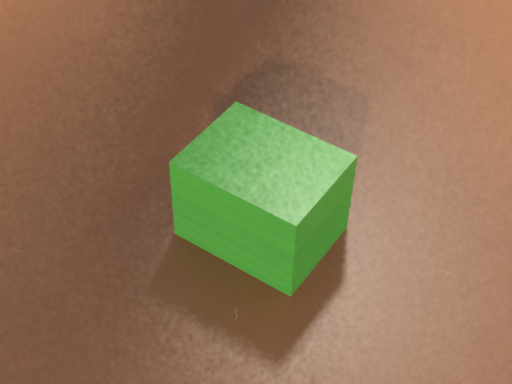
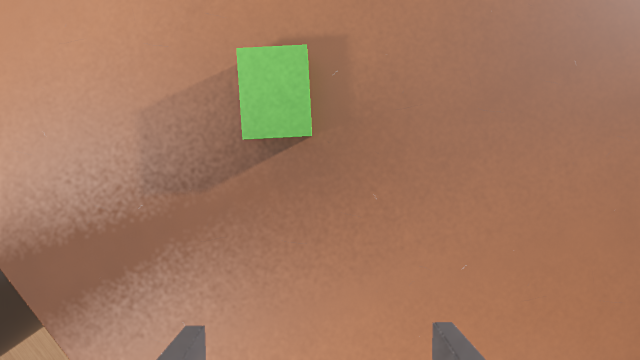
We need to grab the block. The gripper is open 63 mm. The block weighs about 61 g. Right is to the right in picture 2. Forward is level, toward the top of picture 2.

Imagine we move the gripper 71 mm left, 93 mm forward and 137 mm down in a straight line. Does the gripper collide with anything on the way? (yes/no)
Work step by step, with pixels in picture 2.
Path of the gripper's tip: [319, 342] to [191, 74]
Height above the table: 164 mm to 27 mm
After 170 mm, a finger hits the block at [252, 71].
Answer: yes
